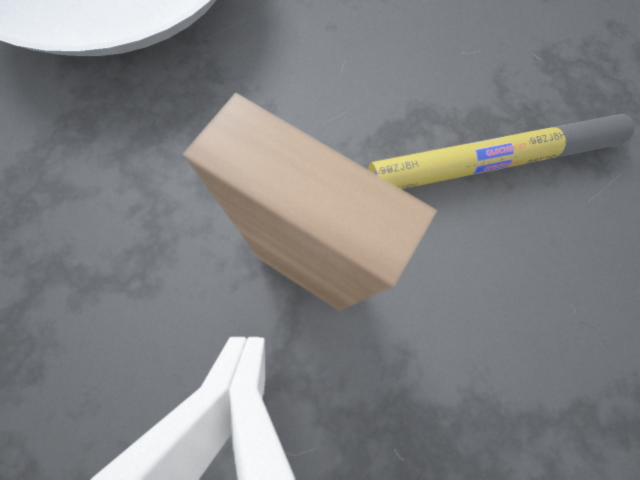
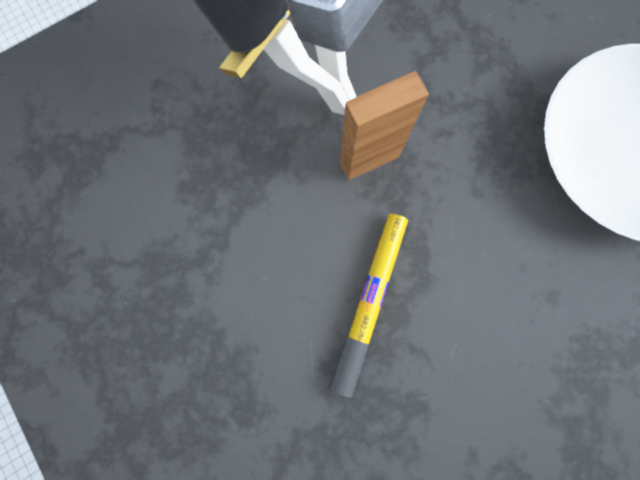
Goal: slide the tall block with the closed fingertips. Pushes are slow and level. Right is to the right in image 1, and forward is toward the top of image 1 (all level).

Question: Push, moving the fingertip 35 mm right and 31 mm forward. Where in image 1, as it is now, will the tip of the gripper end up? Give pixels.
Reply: (331, 284)

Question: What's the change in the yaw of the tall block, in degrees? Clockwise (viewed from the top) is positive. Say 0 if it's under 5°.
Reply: -36

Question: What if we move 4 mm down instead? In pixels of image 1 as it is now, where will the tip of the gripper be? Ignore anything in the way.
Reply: (249, 357)

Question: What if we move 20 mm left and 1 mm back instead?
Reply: (199, 362)

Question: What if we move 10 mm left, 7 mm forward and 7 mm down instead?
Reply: (229, 340)

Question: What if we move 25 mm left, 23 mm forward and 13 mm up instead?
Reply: (181, 300)

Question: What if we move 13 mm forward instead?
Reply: (249, 326)

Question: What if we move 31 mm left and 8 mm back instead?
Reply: (169, 381)
